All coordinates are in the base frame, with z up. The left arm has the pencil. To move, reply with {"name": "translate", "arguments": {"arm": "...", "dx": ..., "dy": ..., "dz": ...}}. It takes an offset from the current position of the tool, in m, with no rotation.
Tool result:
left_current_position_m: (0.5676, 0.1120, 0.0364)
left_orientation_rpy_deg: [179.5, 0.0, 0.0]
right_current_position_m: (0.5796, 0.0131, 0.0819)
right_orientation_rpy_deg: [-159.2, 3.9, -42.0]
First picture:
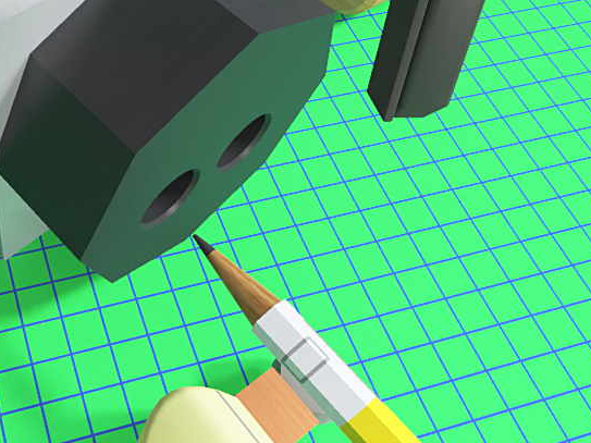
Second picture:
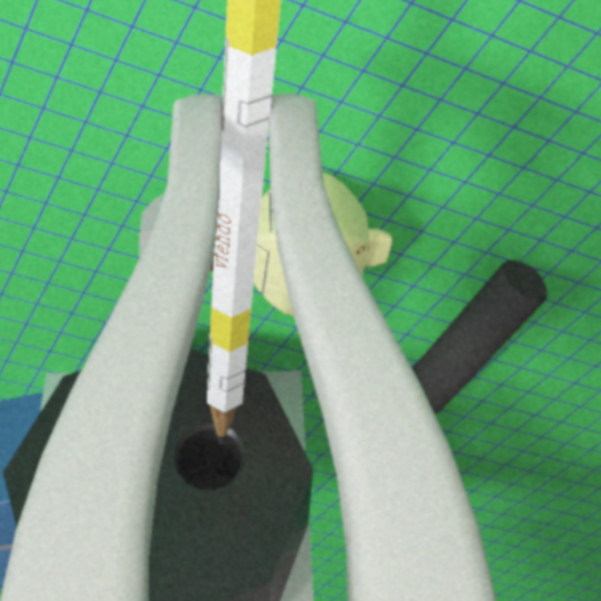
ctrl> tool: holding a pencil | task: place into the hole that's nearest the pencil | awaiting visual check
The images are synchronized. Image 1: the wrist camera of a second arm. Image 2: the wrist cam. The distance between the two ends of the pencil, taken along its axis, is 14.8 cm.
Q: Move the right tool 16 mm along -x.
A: {"name": "translate", "arguments": {"arm": "right", "dx": -0.0160, "dy": 0.0000, "dz": 0.0000}}
